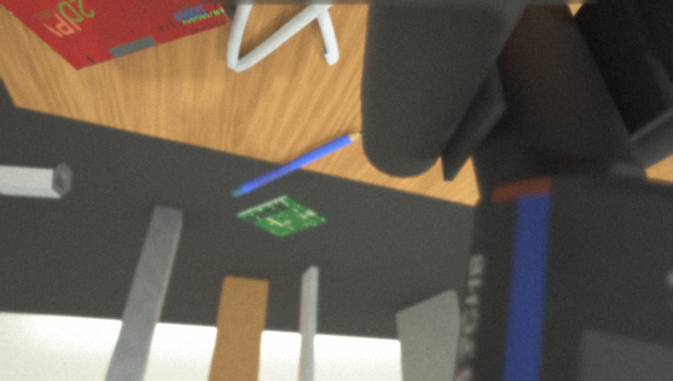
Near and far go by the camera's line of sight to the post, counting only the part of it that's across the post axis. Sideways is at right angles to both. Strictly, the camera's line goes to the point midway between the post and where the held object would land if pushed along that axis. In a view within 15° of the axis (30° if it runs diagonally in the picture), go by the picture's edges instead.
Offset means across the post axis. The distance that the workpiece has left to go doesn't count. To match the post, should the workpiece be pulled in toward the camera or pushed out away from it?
Pushed out
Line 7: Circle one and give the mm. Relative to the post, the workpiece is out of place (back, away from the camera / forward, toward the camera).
Forward, toward the camera, 1.9 mm
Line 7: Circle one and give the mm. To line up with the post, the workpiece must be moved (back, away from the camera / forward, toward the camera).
Back, away from the camera, 1.9 mm
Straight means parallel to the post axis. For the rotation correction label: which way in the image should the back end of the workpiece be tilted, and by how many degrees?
Right, 17°
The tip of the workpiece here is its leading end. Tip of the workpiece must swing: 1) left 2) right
1
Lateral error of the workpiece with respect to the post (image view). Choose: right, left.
Right
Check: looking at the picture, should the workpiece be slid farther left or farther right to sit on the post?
Farther left
